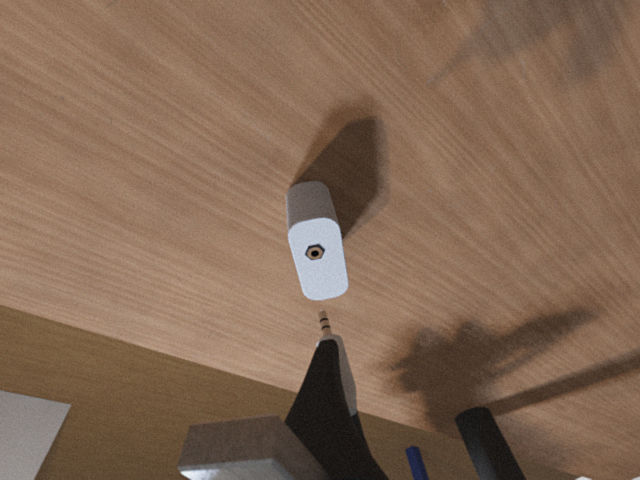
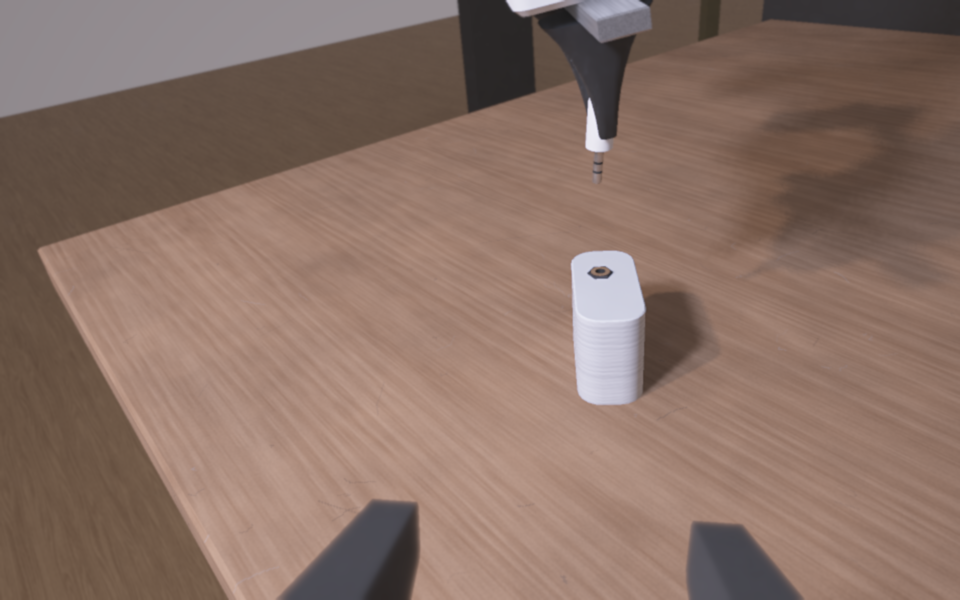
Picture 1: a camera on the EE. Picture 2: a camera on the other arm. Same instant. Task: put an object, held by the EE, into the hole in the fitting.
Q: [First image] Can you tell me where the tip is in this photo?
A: (321, 312)
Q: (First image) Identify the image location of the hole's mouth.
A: (314, 253)
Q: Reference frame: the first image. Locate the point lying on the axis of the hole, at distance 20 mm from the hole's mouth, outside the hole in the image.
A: (319, 281)
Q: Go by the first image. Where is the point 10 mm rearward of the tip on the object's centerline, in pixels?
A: (327, 333)
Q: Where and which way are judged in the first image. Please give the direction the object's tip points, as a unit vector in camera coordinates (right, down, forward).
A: [-0.19, -0.61, 0.77]
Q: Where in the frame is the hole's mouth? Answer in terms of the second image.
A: (600, 271)
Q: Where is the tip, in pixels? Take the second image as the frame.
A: (596, 182)
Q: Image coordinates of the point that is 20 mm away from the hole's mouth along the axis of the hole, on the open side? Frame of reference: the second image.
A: (600, 225)
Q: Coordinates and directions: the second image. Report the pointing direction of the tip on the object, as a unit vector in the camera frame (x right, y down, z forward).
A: [0.02, 0.83, 0.55]
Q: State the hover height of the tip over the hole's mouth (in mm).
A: 37
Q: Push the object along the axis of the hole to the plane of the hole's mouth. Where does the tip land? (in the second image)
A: (597, 271)
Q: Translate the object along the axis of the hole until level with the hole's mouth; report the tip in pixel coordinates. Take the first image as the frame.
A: (312, 253)
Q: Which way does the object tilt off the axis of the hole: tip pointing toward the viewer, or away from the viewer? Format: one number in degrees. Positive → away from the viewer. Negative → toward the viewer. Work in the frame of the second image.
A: +2
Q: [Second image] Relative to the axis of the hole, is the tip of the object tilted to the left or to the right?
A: left
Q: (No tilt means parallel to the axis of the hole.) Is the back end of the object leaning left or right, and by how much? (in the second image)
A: Right, 4°
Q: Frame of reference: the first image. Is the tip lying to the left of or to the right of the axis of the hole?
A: left
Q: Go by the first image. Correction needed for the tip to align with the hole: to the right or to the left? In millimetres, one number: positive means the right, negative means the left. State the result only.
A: +1
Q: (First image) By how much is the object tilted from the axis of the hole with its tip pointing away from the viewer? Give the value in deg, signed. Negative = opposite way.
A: -2
